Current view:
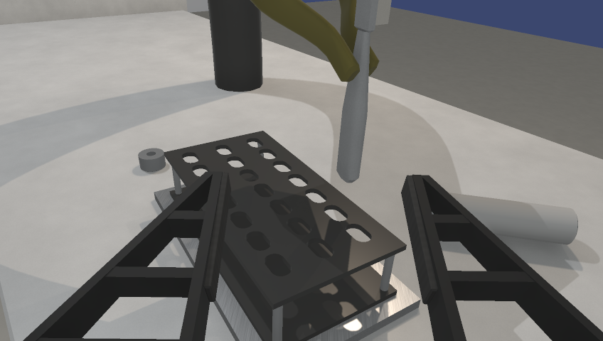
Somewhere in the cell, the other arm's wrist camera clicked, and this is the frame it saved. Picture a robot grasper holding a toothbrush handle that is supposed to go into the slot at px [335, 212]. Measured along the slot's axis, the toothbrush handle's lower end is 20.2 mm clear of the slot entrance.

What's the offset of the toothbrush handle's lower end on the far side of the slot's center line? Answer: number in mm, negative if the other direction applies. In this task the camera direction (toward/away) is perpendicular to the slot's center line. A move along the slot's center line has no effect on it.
8.0
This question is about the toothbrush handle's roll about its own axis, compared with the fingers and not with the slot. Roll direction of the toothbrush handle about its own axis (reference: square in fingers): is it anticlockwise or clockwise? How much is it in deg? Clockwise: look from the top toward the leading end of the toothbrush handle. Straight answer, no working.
clockwise, 4 degrees
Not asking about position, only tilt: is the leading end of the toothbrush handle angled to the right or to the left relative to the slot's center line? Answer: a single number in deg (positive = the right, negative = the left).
0
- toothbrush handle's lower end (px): (347, 178)
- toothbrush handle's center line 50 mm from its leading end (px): (355, 100)
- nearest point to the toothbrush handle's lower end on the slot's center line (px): (338, 184)
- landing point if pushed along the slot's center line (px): (344, 206)
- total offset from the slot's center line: 9.3 mm
